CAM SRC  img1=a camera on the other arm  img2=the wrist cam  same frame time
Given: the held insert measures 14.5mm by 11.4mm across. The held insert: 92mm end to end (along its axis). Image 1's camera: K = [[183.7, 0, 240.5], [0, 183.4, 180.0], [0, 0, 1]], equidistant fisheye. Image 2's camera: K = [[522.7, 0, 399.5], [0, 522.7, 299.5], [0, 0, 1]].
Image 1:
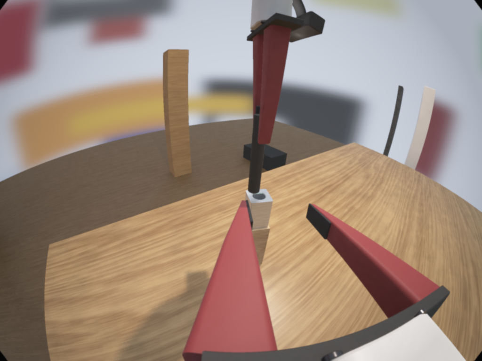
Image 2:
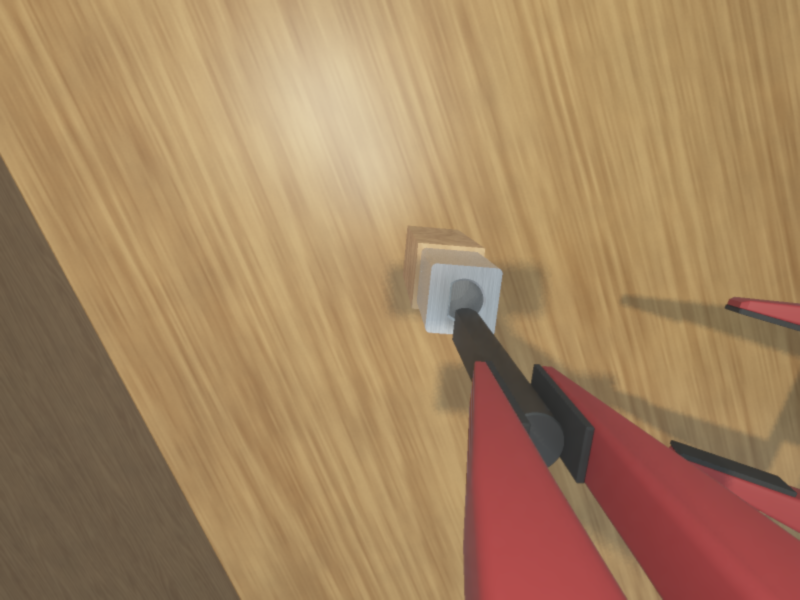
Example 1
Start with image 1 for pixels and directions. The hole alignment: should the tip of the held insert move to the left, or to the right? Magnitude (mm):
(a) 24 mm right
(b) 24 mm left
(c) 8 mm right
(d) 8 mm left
c
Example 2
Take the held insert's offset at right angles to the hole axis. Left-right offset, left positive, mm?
8 mm
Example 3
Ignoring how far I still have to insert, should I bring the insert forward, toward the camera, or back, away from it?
I should bring it back.
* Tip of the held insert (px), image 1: (253, 190)
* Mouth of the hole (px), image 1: (259, 195)
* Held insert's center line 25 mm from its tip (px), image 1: (255, 172)
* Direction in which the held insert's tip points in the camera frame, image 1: [-0.05, 0.87, 0.50]
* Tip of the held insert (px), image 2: (464, 325)
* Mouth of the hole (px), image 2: (463, 300)
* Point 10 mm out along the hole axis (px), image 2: (467, 307)
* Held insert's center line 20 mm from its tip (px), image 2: (473, 341)
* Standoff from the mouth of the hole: 8 mm
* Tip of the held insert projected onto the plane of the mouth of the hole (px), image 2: (460, 319)
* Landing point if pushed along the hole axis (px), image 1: (253, 196)
